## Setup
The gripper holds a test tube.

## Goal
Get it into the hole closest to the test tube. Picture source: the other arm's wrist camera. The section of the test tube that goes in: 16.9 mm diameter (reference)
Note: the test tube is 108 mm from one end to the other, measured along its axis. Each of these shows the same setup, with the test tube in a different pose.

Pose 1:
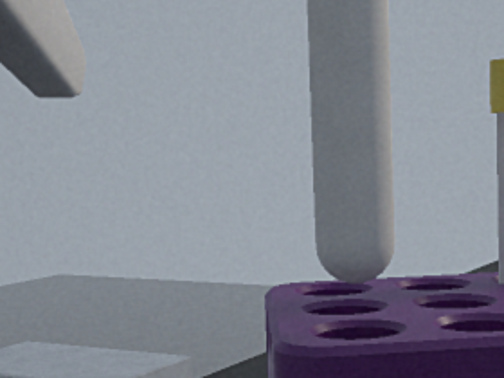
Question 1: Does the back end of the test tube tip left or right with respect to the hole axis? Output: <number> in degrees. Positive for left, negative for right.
0.0
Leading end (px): [356, 282]
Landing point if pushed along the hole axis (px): [357, 329]

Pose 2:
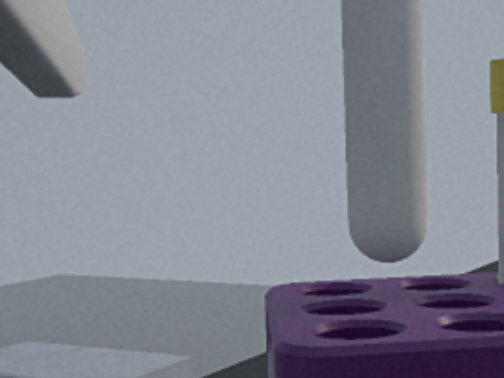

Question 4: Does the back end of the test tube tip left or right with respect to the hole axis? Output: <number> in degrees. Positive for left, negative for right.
0.0
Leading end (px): [389, 261]
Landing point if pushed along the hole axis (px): [390, 329]
